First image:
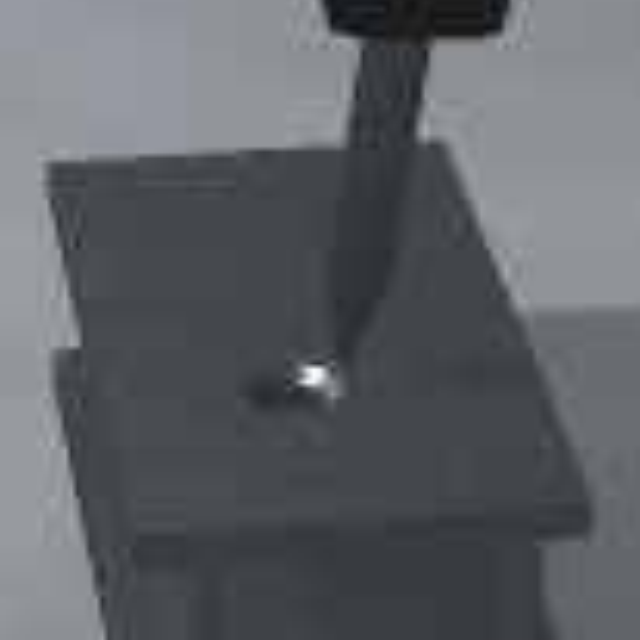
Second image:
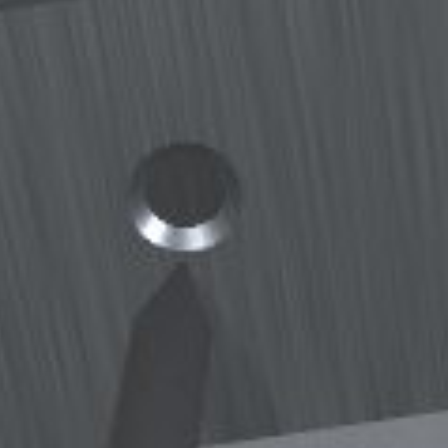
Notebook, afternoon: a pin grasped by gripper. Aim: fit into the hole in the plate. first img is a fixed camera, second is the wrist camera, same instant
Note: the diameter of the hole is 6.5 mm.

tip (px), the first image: (342, 361)
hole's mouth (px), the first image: (291, 387)
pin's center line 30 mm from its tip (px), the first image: (392, 70)
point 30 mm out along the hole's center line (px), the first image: (293, 81)
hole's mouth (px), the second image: (185, 197)
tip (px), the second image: (182, 266)
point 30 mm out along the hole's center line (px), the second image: (185, 394)
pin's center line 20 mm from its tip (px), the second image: (155, 431)
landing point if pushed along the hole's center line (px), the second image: (182, 251)
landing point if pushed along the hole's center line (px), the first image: (342, 389)

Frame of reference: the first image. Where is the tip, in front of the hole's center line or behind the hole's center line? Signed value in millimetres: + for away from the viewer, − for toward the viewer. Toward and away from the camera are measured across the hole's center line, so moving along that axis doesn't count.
-0.2

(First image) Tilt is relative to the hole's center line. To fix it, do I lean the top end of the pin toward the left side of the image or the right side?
Left side

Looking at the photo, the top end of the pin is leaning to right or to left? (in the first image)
right

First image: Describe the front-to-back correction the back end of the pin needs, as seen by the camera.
Leaning away from the camera

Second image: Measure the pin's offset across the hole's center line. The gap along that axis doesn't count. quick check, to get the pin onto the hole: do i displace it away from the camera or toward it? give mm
toward the camera, 4.6 mm
